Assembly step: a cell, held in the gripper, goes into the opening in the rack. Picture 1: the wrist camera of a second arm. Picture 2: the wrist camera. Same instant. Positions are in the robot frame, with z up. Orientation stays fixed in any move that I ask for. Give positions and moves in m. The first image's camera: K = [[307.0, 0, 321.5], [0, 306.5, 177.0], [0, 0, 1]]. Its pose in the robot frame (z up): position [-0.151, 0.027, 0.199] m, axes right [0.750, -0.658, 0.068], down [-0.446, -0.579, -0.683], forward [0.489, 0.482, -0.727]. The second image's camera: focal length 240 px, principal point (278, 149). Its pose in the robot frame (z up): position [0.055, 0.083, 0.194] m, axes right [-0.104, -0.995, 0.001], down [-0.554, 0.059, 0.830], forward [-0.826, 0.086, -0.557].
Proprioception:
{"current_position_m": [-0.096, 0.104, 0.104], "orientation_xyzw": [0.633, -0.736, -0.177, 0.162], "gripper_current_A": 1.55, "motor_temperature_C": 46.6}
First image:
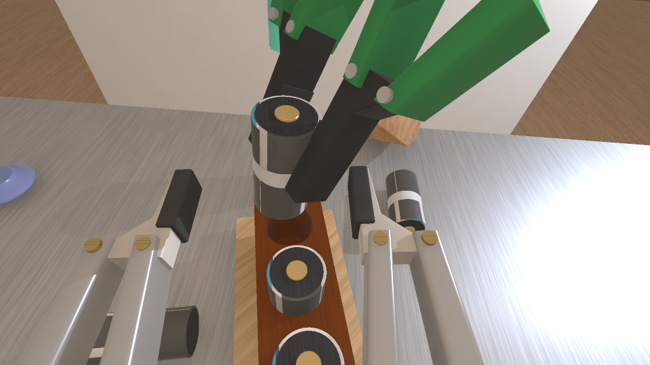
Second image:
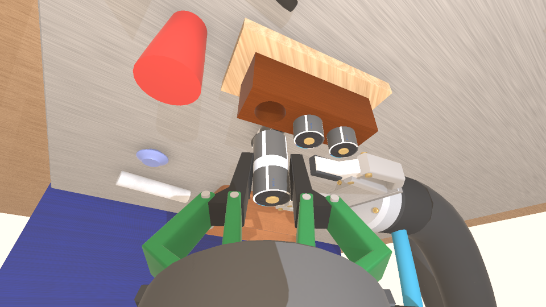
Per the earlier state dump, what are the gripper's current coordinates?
[-0.096, 0.104, 0.104]
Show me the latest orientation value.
[0.633, -0.736, -0.177, 0.162]
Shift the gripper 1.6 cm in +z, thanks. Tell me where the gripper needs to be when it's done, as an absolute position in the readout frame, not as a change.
[-0.096, 0.104, 0.120]
